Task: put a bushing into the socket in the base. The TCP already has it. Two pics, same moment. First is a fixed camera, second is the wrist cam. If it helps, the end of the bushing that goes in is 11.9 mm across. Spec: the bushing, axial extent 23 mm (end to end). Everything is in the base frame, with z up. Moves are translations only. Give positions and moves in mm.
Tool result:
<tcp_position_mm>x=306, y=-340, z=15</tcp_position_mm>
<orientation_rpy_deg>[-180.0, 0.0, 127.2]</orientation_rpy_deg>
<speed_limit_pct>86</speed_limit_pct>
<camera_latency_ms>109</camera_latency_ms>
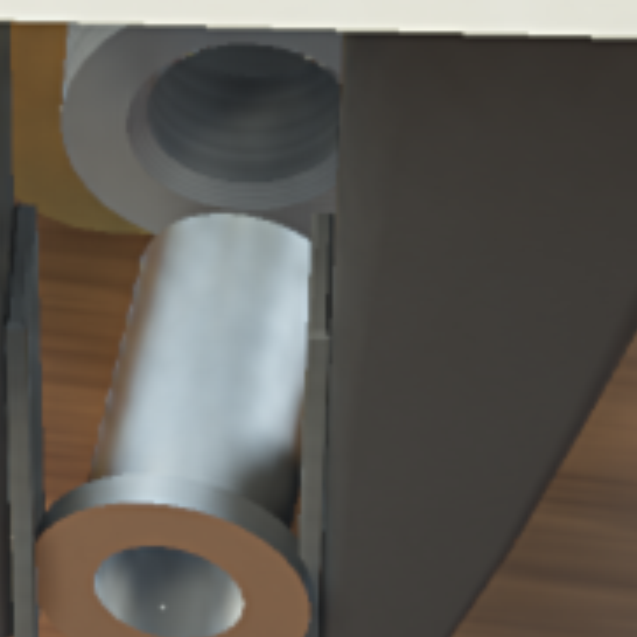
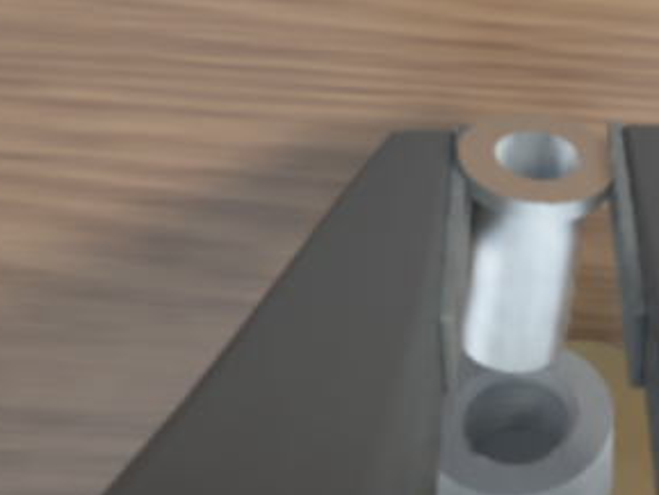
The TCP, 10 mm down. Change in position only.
x=0, y=0, z=-10

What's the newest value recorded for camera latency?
109 ms
